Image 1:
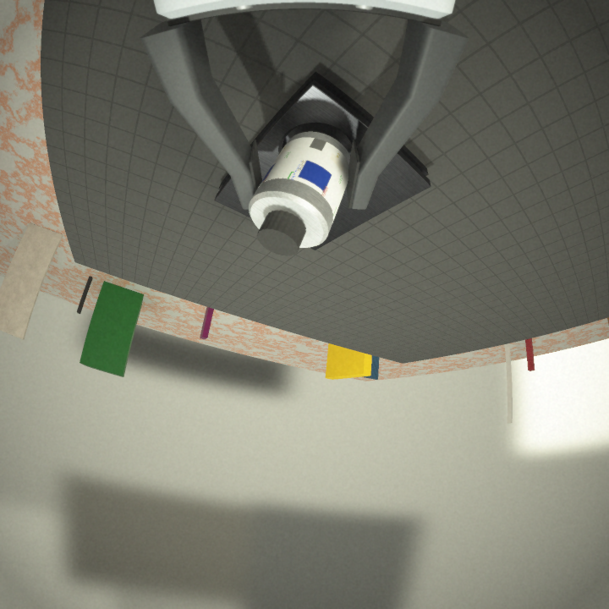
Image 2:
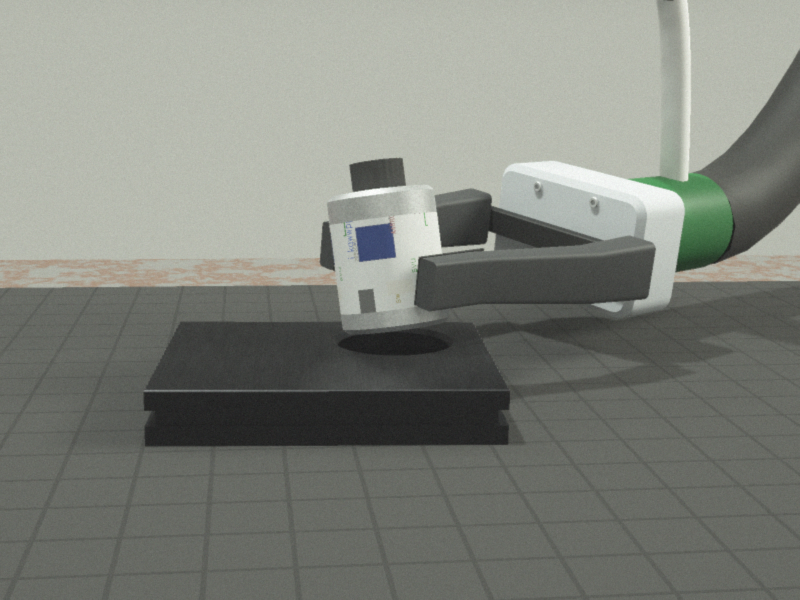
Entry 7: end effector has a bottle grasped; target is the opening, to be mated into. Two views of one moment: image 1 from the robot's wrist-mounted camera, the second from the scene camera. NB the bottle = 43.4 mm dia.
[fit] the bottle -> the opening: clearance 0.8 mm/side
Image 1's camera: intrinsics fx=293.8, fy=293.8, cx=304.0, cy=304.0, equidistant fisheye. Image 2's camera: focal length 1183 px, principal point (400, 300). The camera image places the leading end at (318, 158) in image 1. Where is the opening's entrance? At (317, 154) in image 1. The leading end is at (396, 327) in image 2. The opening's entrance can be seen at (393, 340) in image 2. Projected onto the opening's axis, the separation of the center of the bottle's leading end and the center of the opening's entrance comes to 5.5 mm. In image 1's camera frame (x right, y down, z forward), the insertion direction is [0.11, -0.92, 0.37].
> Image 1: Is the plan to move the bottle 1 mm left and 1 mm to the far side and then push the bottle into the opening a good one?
Not yet. Tilt the bottle's rear end 12 degrees right, pivoting on its leading end. Then make that move, and guide it straight in.
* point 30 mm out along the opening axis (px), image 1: (312, 186)
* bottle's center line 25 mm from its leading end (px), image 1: (305, 185)
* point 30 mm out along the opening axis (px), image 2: (394, 267)
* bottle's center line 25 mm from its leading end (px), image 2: (389, 266)
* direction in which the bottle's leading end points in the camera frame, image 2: [0.12, 0.99, 0.04]
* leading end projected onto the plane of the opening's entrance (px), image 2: (396, 340)
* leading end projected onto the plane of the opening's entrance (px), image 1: (319, 153)
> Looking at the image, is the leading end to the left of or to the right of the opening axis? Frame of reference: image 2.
right
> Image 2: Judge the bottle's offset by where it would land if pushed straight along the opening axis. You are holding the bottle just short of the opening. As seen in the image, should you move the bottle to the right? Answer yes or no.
No
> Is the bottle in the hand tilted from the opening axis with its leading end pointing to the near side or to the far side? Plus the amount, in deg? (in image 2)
near side, 10 degrees
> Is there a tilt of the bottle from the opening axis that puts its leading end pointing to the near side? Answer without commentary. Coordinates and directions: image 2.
yes
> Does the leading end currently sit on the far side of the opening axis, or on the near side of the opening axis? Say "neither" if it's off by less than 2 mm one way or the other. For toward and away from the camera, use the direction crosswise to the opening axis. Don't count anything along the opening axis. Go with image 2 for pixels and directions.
neither
